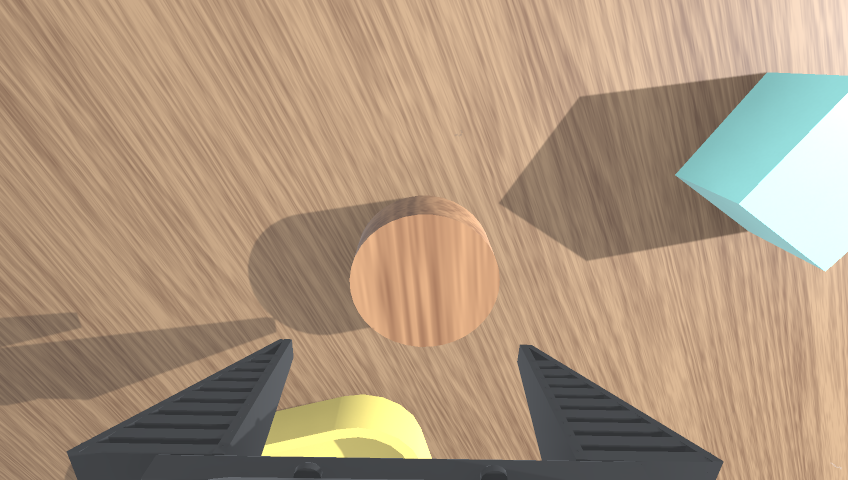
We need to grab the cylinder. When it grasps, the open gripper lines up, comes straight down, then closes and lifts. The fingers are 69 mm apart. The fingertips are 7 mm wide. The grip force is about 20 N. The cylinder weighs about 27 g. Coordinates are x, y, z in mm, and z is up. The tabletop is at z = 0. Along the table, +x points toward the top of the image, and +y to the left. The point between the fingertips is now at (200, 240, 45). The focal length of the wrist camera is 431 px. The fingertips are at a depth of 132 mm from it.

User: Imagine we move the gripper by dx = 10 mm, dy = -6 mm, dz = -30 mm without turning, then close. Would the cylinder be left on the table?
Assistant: No.

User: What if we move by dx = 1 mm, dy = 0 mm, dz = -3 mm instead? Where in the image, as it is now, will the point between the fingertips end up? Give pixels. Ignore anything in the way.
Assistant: (406, 343)

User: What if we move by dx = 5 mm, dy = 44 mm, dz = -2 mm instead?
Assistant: (262, 336)

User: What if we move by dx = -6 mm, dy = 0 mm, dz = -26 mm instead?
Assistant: (408, 319)

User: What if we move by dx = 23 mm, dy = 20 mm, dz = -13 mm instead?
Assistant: (341, 266)

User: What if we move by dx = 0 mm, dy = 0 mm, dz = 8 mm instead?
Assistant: (405, 367)

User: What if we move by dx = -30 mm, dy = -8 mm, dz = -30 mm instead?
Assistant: (429, 363)
